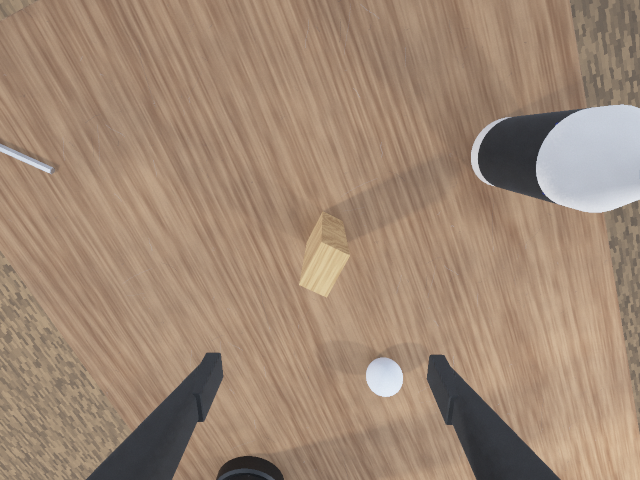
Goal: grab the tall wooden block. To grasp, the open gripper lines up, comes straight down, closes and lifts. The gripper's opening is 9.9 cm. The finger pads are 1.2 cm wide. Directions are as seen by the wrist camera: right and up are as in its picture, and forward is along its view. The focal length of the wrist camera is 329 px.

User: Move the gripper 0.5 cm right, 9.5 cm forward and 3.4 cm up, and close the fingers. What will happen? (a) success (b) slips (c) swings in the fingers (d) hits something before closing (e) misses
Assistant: a

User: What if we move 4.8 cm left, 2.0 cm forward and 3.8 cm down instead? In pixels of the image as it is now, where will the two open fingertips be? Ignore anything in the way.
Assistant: (145, 421) and (327, 423)

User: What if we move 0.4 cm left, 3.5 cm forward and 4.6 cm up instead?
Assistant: (233, 265) and (400, 266)

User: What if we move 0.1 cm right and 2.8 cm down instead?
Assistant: (225, 421) and (430, 424)

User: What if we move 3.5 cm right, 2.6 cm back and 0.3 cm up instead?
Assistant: (288, 382) and (535, 384)
